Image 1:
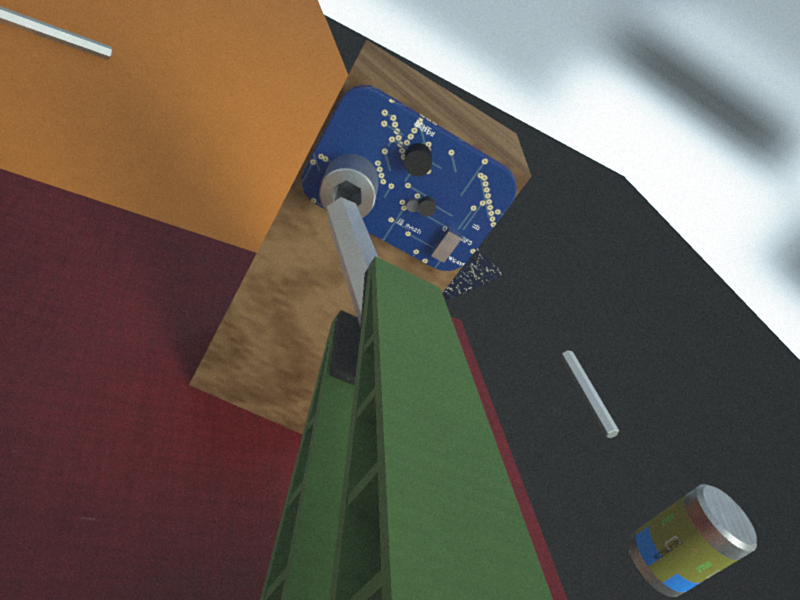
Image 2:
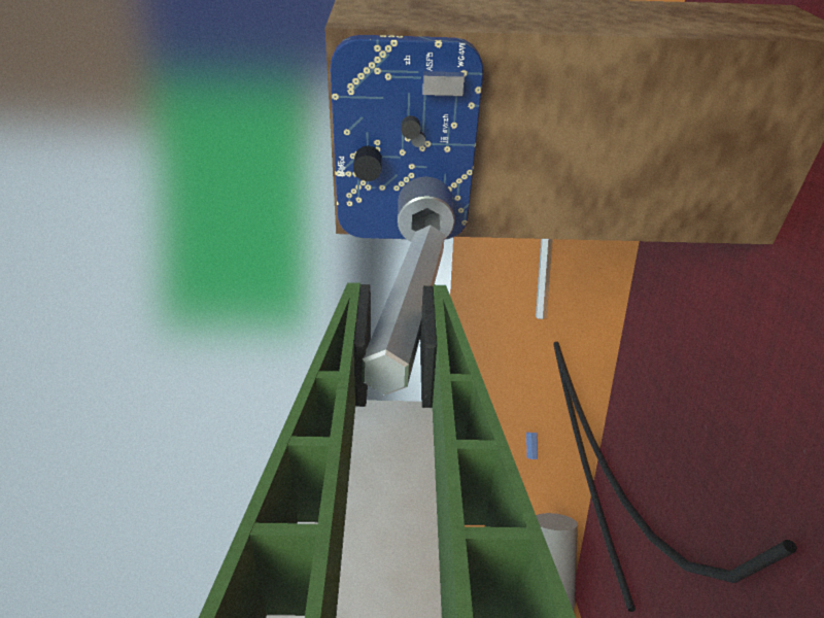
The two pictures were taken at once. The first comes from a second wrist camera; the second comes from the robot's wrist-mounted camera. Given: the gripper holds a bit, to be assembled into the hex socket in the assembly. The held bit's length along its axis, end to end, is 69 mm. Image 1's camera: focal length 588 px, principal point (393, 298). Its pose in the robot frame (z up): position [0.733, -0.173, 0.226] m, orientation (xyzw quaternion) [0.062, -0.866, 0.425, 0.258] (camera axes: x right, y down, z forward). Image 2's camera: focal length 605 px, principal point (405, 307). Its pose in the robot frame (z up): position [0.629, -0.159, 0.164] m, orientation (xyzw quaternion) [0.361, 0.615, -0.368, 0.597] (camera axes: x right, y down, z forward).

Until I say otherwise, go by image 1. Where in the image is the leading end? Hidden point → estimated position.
(341, 211)

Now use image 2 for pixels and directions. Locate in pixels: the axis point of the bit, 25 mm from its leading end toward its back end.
(418, 275)

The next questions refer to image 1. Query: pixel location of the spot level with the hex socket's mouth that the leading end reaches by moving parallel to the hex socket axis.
(345, 197)

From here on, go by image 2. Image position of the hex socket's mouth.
(426, 222)

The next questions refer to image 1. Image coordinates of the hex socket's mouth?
(347, 195)

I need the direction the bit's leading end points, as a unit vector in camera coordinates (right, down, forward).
[-0.22, -0.53, 0.82]

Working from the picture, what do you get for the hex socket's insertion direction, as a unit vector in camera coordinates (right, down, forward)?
[0.06, -0.55, 0.83]

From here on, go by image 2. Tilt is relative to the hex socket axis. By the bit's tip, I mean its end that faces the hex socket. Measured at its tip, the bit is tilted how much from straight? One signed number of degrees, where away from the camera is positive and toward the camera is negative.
+15°

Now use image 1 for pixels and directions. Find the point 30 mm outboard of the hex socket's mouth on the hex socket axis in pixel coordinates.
(331, 246)

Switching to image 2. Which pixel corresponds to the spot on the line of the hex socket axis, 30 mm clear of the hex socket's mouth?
(429, 287)

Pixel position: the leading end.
(429, 240)

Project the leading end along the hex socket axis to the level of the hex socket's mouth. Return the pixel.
(428, 222)

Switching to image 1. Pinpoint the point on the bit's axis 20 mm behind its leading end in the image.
(353, 245)

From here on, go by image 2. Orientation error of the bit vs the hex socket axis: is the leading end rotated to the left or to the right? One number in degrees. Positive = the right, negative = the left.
+7

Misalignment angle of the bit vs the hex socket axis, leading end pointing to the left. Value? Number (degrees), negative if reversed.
-7
